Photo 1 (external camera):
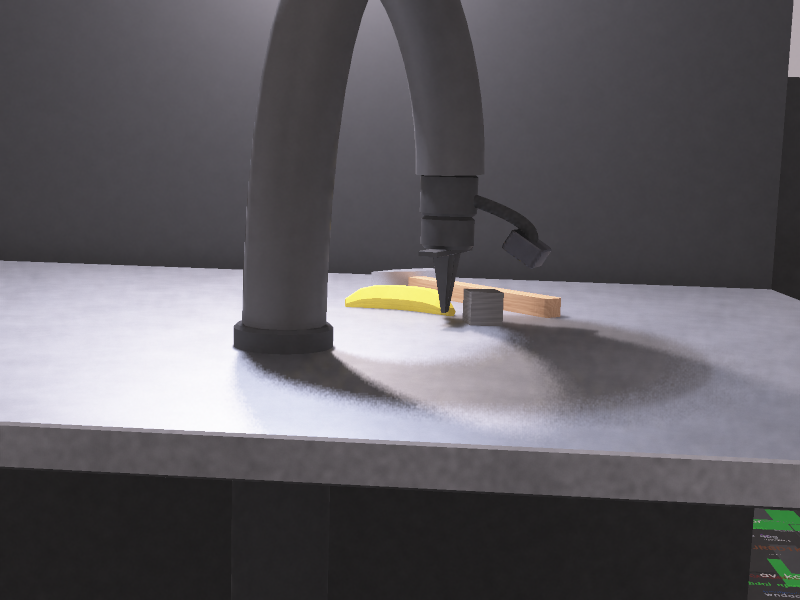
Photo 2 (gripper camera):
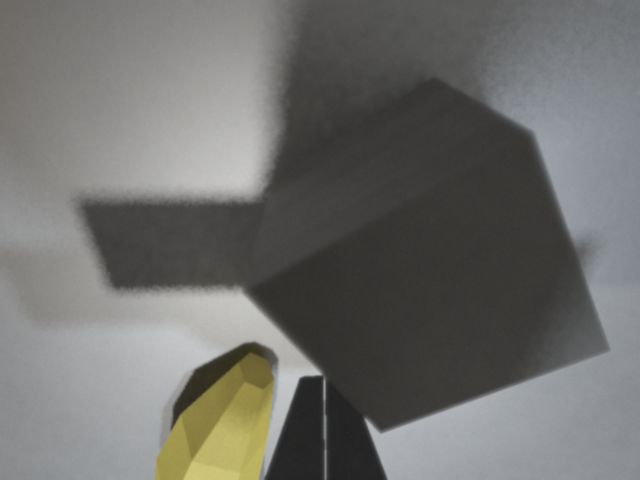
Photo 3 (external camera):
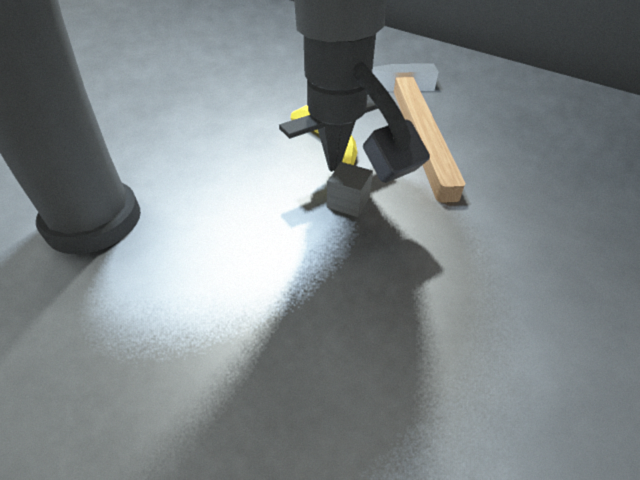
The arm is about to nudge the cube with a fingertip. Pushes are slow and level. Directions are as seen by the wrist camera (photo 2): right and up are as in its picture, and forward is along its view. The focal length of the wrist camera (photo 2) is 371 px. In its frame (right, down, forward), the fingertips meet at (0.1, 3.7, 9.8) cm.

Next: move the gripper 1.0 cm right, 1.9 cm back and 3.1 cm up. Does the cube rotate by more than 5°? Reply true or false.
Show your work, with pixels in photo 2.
The push goes from (324, 379) to (373, 265).
In photo 2, it goes mostly up.
The center of mass is at (408, 248). Projected to the push's height, it's at (396, 216).
The push's line passes through the center of mass.
Pushing up, through the center of mass, slides it with almost no turn.
Answer: false
